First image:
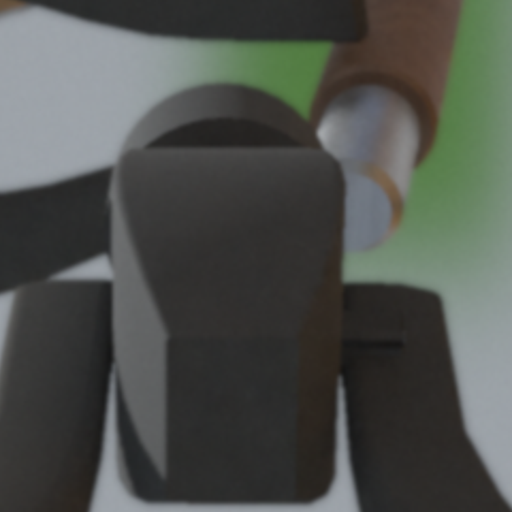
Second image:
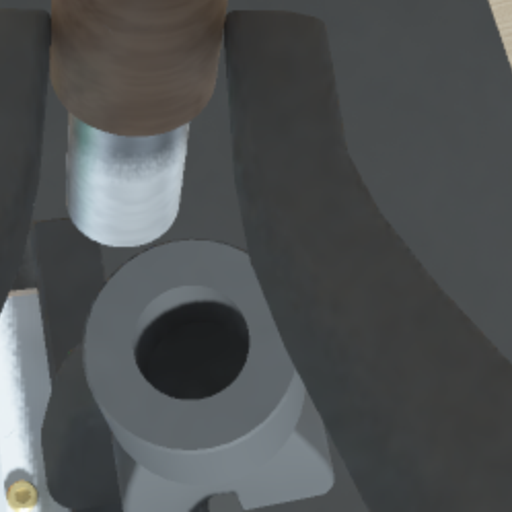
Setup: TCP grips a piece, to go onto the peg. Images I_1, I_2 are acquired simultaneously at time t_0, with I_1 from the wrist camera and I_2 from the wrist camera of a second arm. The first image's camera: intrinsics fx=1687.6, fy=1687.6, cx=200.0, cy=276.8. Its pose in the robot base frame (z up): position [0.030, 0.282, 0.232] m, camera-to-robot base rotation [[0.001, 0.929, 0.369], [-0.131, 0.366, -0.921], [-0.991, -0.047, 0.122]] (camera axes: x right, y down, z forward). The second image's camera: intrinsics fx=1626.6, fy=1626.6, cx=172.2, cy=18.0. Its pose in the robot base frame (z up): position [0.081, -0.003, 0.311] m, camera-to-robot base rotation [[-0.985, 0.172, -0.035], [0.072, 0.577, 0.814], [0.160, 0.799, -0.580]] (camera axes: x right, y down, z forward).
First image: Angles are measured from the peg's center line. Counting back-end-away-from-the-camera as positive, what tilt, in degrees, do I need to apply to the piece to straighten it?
14.6 degrees

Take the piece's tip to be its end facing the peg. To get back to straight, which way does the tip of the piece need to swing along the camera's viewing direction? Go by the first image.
Toward the camera

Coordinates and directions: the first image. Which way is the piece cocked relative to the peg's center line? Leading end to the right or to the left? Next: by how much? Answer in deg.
Left, 7.9°

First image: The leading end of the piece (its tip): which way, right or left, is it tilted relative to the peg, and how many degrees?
Left, 7.9°

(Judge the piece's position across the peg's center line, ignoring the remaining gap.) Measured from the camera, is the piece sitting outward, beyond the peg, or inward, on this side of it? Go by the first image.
Inward

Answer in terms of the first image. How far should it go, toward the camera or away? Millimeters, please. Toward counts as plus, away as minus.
-1.8 mm
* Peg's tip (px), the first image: (348, 211)
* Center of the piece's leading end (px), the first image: (222, 189)
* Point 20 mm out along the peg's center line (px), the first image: (317, 320)
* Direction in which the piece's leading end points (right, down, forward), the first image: [0.00, -0.33, 0.95]
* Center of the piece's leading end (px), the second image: (191, 341)
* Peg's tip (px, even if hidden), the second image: (122, 205)
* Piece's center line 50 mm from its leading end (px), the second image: (227, 462)
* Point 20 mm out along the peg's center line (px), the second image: (112, 317)
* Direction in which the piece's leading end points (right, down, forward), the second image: [-0.10, -0.46, -0.88]
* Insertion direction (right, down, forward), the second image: [0.07, -0.66, -0.75]
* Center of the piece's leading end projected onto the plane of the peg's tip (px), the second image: (197, 300)
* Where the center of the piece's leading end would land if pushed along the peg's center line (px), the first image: (236, 155)
